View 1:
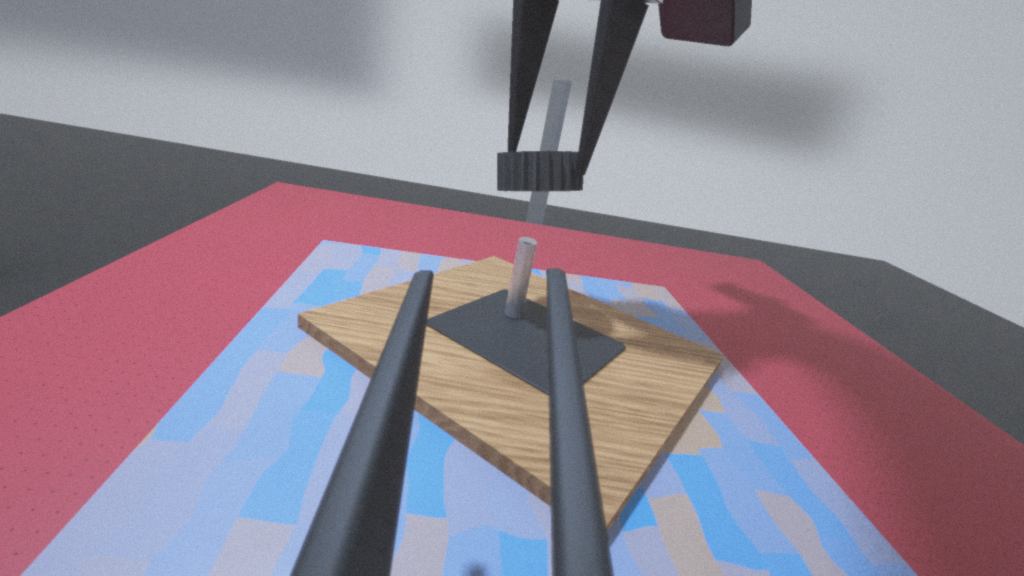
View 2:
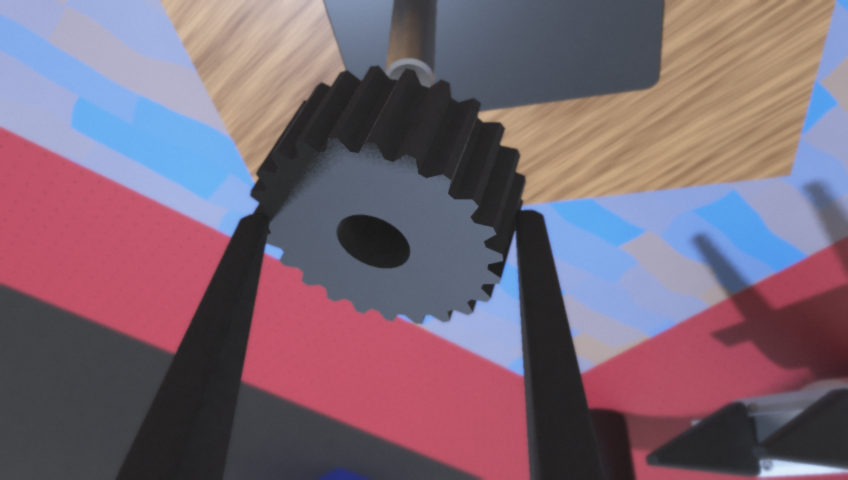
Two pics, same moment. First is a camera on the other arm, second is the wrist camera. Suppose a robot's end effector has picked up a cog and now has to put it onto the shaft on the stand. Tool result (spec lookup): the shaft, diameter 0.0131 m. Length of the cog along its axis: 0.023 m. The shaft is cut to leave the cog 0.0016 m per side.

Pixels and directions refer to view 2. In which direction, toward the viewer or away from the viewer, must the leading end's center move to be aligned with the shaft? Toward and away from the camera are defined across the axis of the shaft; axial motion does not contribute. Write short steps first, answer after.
View 2: leading end at (406, 169), shaft at (409, 81)
View 1: leading end at (539, 190), shaft at (528, 239)
Let g be the gap along the axis, d the offset away from view 2's camera, and s the offset to the right in view 2
s ≈ 1.0 mm
In view 2 it looks 19.5 mm out along the axis: 0.59 g + 0.81 d = 19.5
In view 1 it looks 32.5 mm out along the axis: 0.95 g - 0.21 d - 0.22 s = 32.5
Solving: g = 34.2 mm, d = -0.9 mm
Answer: Away

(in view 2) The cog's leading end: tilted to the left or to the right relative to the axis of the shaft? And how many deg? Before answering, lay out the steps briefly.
Leading end at (406, 169)
20 mm back along its center line: (378, 231)
If it were straight, that would be at (402, 234)
The difference has a component of 24.2 px to the left
At about 4.76 px/mm, that's 24.2 / 4.76 = 5.1 mm
Its rear end leans asin(5.1 / 20) = 15° that way, so its leading end points to the right
Answer: Right, 15°

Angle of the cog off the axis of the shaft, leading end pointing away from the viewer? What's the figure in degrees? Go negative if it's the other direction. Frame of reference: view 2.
-1
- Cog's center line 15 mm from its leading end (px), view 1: (540, 166)
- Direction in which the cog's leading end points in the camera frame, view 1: [0.00, 0.97, 0.23]
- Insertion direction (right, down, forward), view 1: [-0.17, 0.90, 0.40]
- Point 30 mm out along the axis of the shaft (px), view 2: (403, 159)
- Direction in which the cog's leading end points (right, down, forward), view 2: [0.29, -0.72, 0.63]
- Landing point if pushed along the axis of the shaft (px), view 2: (413, 79)
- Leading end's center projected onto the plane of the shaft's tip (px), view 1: (529, 240)

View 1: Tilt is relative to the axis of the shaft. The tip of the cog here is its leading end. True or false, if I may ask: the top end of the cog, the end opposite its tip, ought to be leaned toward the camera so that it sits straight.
True

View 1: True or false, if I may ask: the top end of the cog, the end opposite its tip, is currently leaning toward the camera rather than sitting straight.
False

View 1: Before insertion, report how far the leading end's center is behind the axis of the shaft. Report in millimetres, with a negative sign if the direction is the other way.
-0.2
